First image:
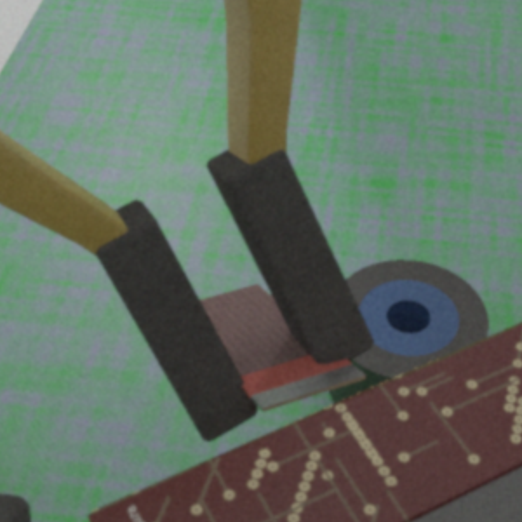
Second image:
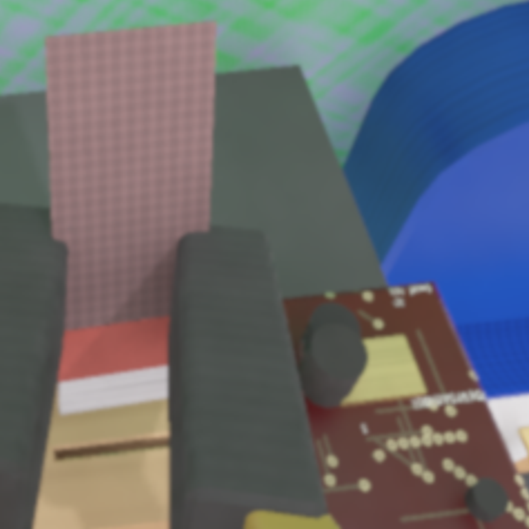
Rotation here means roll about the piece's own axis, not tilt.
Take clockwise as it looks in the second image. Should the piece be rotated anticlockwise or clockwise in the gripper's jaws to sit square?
clockwise

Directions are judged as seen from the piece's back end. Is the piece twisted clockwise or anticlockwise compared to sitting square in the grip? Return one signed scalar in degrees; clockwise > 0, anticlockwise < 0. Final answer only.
-17

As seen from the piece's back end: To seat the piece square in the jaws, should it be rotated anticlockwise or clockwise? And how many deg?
17 degrees clockwise

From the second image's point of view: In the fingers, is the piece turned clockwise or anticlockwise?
anticlockwise
